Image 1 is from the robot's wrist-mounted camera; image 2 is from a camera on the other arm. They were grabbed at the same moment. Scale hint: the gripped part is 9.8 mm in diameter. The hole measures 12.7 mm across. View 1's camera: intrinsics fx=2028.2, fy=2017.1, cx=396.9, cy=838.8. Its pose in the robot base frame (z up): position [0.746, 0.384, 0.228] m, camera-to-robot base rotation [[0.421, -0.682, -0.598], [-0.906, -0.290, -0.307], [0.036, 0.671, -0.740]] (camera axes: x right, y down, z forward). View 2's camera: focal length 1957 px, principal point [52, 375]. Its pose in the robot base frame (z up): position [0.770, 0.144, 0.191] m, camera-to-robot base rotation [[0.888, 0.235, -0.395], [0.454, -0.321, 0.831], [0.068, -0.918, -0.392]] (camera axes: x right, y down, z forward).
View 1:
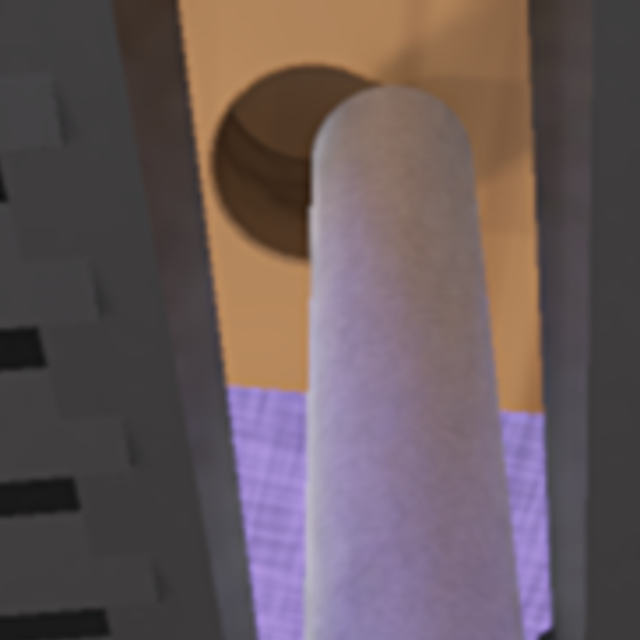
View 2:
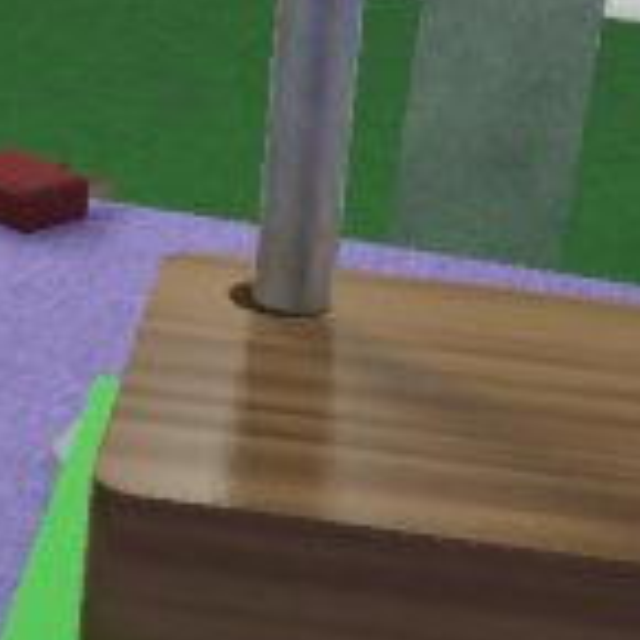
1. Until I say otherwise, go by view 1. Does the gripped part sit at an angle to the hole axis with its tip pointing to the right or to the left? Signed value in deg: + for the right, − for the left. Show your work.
Tip at [392, 163]
30 mm back along its center line: [404, 429]
If it were straight, that would be at [413, 415]
The difference has a component of 9.2 px to the left
At about 19.86 px/mm, that's 9.2 / 19.86 = 0.5 mm
Its back end leans asin(0.5 / 30) = 1° that way, so its tip points to the right
=> 1
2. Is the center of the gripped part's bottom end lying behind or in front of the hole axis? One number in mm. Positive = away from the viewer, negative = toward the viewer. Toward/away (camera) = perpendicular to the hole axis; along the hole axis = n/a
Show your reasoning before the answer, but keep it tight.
View 1: tip at [392, 163], hole at [315, 167]
View 2: tip at [293, 297], hole at [279, 298]
Let g be the gap along the axis, d the offset away from view 1's camera, and s the offset to the right in view 1
s ≈ 4.8 mm
In view 1 it looks -0.2 mm out along the axis: 0.4 g + 0.91 d - 0.04 s = -0.2
In view 2 it looks 0.2 mm out along the axis: 0.94 g - 0.05 d - 0.34 s = 0.2
Solving: g = 1.9 mm, d = -0.8 mm
=> -0.8
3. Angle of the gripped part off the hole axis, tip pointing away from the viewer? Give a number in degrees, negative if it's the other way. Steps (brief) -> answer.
If it were straight, the gripped part would be seen about 24° from end-on
It's seen about 25° from end-on
Its back end leans 25 - 24 = 1° away from the viewer, so its tip points toward the viewer
=> -1
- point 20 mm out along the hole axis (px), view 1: [317, 321]
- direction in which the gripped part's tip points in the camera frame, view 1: [-0.02, -0.69, 0.72]
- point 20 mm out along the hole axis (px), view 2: [298, 142]
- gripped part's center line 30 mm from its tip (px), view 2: [315, 54]
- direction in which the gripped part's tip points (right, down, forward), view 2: [-0.04, 0.92, 0.38]
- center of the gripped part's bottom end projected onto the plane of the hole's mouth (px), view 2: [291, 312]
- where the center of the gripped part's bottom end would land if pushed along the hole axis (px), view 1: [391, 150]
